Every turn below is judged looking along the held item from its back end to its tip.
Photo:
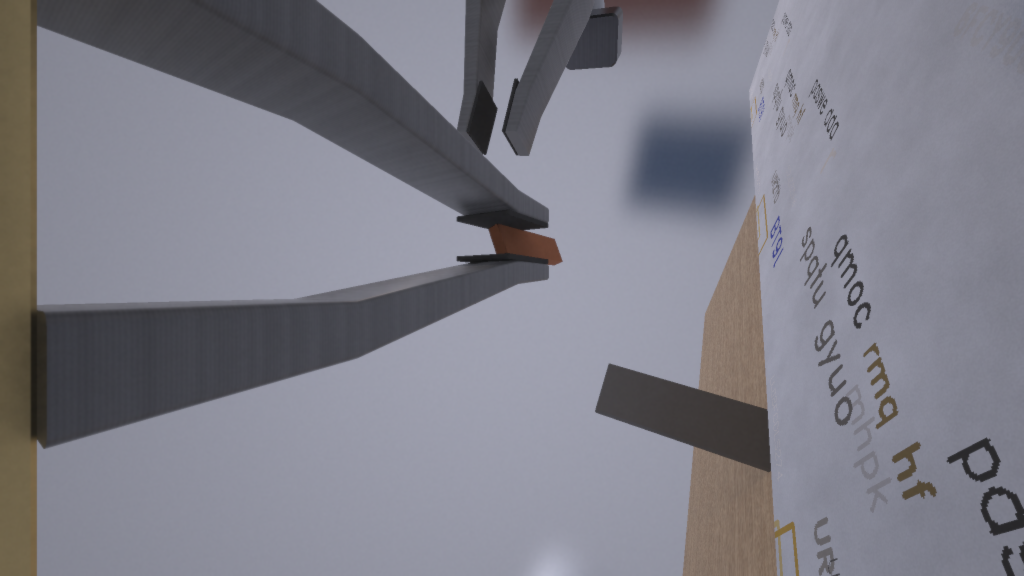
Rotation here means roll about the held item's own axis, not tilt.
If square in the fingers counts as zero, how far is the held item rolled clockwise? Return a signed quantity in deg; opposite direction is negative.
-20.9
